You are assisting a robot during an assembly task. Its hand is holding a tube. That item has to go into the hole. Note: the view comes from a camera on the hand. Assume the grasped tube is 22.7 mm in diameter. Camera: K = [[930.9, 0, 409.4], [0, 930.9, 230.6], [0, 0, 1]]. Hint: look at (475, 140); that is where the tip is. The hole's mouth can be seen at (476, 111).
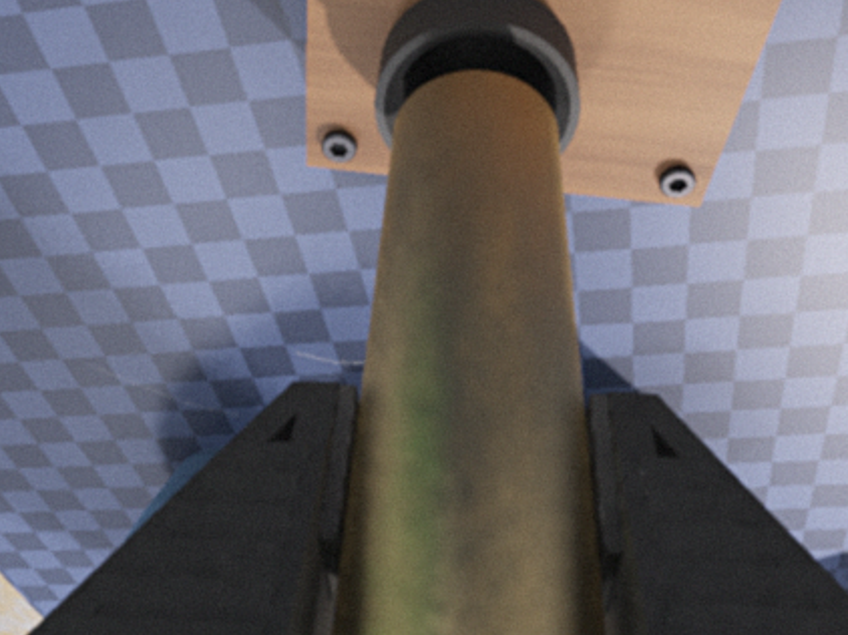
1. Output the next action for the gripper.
It's lined up and straight, so slide it straight in.
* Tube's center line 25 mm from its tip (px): (473, 268)
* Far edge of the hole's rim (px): (475, 173)
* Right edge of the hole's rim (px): (557, 113)
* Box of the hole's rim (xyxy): [396, 42, 557, 174]
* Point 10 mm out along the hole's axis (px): (475, 155)
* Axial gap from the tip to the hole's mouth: 6.9 mm
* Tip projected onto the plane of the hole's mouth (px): (475, 111)
